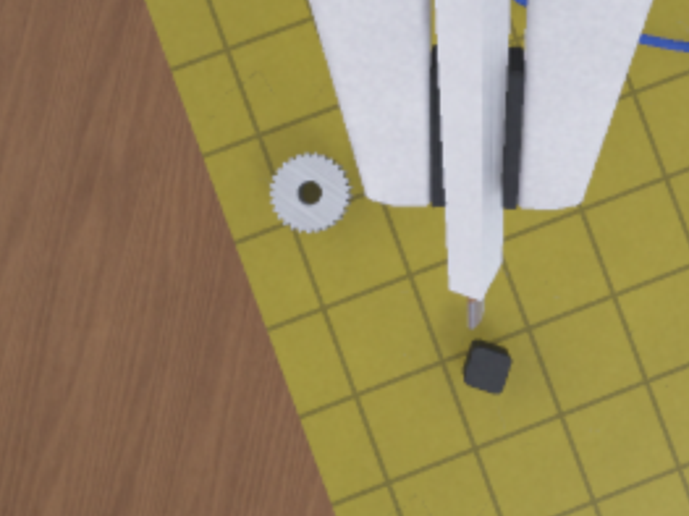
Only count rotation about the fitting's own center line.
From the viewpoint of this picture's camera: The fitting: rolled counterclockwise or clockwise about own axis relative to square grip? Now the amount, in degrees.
22 deg clockwise
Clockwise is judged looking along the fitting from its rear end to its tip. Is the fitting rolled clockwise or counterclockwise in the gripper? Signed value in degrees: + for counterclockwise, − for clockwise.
-22
